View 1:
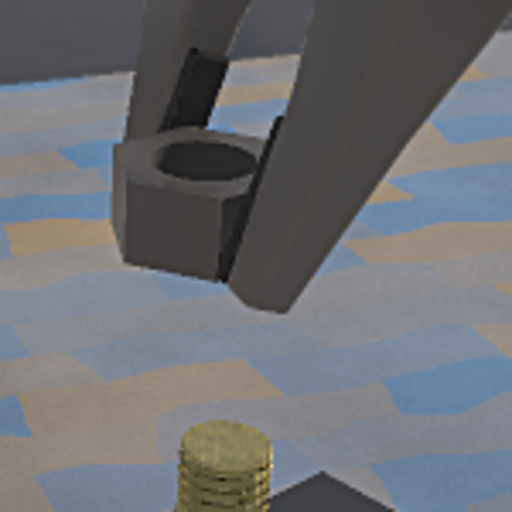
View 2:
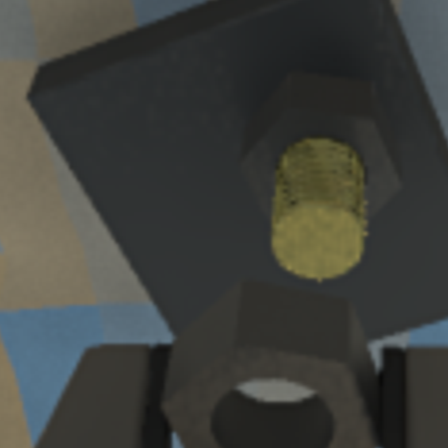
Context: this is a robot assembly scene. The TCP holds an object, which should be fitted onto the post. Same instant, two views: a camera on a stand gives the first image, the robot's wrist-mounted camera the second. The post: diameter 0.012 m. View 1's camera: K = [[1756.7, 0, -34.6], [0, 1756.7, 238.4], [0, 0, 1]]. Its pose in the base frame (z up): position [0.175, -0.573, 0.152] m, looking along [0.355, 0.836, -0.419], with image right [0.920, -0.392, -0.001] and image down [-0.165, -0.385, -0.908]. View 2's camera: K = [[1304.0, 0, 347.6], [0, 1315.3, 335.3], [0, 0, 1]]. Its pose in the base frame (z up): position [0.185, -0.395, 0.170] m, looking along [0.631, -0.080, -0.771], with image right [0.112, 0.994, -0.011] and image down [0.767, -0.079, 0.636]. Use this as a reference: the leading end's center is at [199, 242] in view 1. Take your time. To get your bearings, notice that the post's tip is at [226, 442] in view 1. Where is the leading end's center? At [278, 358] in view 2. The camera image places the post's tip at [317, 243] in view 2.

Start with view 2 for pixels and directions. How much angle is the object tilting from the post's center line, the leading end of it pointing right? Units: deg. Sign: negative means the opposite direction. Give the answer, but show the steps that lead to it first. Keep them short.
Leading end at [278, 358]
10 mm back along its center line: [272, 425]
If it were straight, that would be at [272, 425]
The difference has a component of 0.0 px left
At about 10.14 px/mm, that's 0.0 / 10.14 = 0.0 mm
Its rear end leans asin(0.0 / 10) = 0° that way
Answer: 0
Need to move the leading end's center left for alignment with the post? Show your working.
Leading end at [278, 358], post at [317, 243]
Gap along the axis ≈ 30.1 mm
Pushed straight on, it lands at [291, 197]
Its miss has a component of 29.3 px left
Scale that way ≈ 8.06 px/mm
Offset = 29.3 / 8.06 = 3.6 mm
Answer: no
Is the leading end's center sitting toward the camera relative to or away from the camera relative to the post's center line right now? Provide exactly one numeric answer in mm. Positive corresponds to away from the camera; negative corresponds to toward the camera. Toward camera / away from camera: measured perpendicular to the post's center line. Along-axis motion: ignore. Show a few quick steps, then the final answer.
View 2: leading end at [278, 358], post at [317, 243]
View 1: leading end at [199, 242], post at [226, 442]
Let g be the gap along the axis, d the offset away from view 2's camera, and s the offset to the right in view 2
s ≈ -3.6 mm
In view 2 it looks 12.1 mm out along the axis: 0.58 g + 0.81 d + 0.02 s = 12.1
In view 1 it looks 22.8 mm out along the axis: 0.86 g + 0.19 d + 0.48 s = 22.8
Solving: g = 29.9 mm, d = -6.4 mm
Answer: -6.4
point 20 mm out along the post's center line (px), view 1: [236, 300]
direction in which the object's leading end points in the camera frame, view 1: [0.00, 0.91, 0.42]
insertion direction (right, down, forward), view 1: [0.00, 0.91, 0.42]
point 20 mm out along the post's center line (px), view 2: [312, 346]
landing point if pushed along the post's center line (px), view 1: [186, 463]
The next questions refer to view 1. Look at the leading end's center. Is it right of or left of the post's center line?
left
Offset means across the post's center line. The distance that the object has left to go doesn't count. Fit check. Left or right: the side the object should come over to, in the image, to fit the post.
Right
